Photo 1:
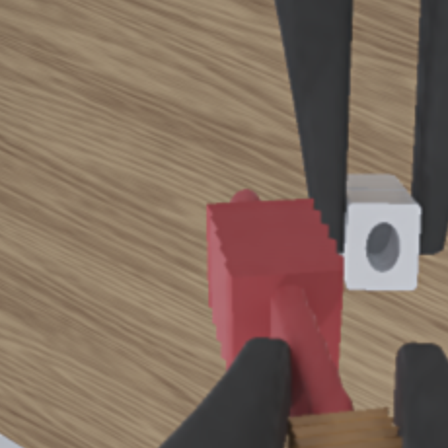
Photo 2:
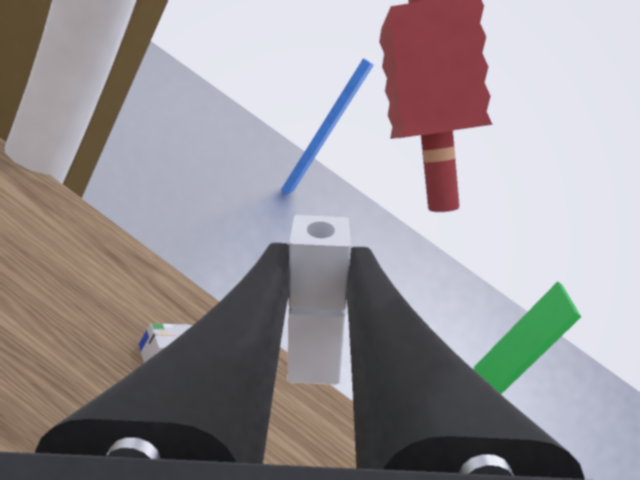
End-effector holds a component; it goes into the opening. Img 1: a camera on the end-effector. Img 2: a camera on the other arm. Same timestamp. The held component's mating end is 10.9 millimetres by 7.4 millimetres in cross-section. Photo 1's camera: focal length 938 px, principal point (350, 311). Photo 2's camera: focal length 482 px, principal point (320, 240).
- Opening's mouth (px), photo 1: (383, 247)
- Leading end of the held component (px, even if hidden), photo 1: (245, 213)
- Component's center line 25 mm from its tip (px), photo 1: (266, 270)
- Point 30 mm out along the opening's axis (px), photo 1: (399, 282)
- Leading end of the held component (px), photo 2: (443, 208)
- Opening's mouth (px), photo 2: (320, 229)
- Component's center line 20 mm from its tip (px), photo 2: (435, 124)
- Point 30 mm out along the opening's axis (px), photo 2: (326, 116)
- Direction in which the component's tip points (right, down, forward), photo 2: [0.14, 0.97, 0.19]
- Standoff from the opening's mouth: 11.1 mm
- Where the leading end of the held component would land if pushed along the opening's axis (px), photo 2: (437, 249)
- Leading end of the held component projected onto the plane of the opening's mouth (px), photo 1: (247, 203)
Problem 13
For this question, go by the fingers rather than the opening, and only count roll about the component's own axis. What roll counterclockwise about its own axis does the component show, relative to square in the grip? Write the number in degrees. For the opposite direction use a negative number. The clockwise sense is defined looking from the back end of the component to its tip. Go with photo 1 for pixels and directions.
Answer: -1
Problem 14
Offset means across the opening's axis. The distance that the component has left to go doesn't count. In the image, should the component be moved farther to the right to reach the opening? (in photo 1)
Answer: Yes
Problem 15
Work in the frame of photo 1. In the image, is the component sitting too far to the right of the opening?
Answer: No
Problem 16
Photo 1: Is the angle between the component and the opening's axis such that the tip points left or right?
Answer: Left
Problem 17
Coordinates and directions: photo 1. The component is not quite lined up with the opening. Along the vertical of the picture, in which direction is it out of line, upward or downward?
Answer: Upward
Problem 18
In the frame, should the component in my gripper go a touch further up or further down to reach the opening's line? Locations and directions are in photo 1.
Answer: down
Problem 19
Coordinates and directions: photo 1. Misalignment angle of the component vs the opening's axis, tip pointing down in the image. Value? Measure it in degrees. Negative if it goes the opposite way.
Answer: -14
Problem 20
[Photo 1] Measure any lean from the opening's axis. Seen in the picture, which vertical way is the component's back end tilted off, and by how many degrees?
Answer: Down, 14°
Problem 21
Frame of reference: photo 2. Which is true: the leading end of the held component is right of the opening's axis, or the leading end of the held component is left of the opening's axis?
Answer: Right
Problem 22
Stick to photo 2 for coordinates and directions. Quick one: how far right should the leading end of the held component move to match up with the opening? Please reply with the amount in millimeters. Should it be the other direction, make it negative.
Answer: -30.4
